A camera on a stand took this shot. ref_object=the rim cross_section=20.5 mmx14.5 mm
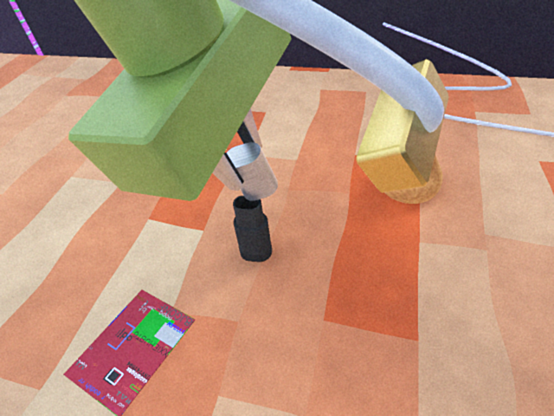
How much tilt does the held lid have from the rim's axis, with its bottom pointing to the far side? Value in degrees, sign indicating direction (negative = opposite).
4
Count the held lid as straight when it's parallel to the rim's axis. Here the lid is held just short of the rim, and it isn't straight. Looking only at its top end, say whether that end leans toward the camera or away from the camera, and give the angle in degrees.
Toward the camera, 4°
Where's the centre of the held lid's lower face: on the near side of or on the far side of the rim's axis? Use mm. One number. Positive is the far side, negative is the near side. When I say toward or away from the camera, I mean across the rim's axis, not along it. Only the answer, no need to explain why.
8.2
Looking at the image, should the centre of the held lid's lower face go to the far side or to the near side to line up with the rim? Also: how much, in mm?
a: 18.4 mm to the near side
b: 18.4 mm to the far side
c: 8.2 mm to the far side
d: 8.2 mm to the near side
d
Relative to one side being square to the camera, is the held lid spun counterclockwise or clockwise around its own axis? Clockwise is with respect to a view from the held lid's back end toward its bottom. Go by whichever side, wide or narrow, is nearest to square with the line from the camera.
Clockwise
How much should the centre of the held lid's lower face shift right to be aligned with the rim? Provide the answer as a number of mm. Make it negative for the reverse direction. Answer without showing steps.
-11.4
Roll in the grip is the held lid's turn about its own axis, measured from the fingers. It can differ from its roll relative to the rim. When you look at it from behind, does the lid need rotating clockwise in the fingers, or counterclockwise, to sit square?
clockwise
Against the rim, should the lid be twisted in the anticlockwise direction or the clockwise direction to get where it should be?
clockwise
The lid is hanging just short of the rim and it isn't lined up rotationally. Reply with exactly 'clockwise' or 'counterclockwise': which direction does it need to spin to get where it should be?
clockwise
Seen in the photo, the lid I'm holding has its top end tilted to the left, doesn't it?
Yes
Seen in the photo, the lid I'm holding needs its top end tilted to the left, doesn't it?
No
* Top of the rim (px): [246, 202]
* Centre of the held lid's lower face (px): [260, 188]
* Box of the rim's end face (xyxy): [232, 195, 261, 210]
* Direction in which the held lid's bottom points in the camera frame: [0.33, 0.58, 0.75]
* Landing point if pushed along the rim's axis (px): [261, 192]
